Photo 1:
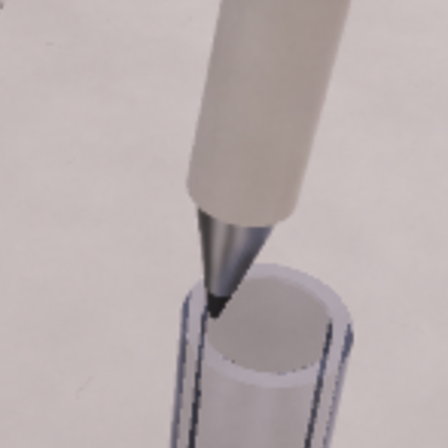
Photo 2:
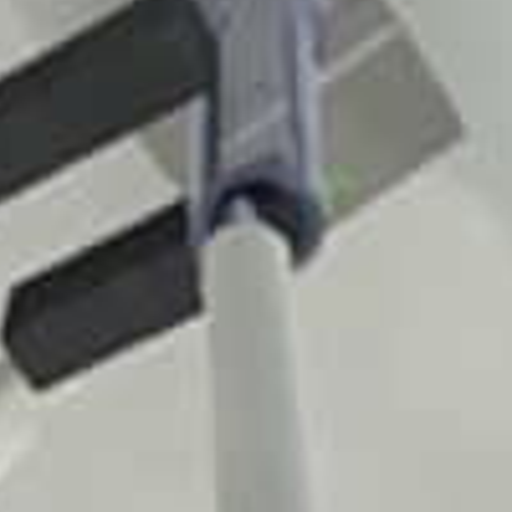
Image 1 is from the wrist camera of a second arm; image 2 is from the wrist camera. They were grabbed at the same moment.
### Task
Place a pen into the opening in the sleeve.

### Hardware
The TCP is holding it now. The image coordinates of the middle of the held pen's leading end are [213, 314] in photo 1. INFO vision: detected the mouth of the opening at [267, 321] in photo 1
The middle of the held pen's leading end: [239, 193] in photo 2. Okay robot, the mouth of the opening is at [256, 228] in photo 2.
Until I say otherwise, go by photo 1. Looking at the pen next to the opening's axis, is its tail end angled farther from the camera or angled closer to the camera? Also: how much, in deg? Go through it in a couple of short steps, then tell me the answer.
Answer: If it were straight, the pen would be seen about 44° from end-on
It's seen about 45° from end-on
Its tail end leans 45 - 44 = 1° farther from the camera, so its leading end points closer to the camera
=> 1° farther
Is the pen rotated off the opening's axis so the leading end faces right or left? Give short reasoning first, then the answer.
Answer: Leading end at [213, 314]
20 mm back along its center line: [266, 81]
If it were straight, that would be at [240, 80]
The difference has a component of 26.5 px right
At about 16.97 px/mm, that's 26.5 / 16.97 = 1.6 mm
Its tail end leans asin(1.6 / 20) = 5° that way, so its leading end points left
=> left
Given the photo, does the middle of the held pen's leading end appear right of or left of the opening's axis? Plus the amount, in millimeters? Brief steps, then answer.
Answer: Leading end at [213, 314], opening at [267, 321]
Gap along the axis ≈ 0.2 mm
Pushed straight in, it lands at [213, 316]
Its miss has a component of 54.1 px left
Scale that way ≈ 14.69 px/mm
Offset = 54.1 / 14.69 = 3.7 mm
=> 3.7 mm left
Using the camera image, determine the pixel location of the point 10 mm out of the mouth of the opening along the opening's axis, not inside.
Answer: [283, 213]
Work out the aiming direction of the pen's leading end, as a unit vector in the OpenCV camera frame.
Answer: [-0.10, 0.78, 0.62]
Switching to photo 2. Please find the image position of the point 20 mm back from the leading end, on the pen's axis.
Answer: [250, 316]
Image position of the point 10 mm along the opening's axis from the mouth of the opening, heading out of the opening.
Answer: [257, 281]
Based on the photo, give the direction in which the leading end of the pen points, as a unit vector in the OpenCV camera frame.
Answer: [0.02, -0.66, 0.75]
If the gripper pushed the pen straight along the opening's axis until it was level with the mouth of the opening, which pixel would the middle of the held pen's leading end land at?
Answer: [239, 193]
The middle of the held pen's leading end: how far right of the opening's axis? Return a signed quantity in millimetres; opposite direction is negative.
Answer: -1.5
